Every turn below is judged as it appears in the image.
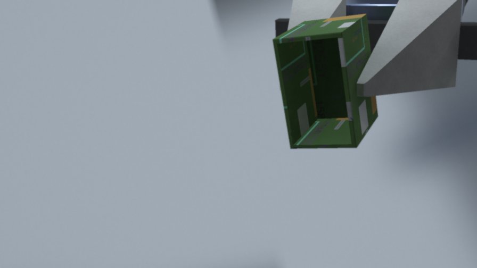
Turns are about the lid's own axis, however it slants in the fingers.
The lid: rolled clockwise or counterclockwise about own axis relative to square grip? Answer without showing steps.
Counterclockwise
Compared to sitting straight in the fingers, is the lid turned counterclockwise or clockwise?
Counterclockwise
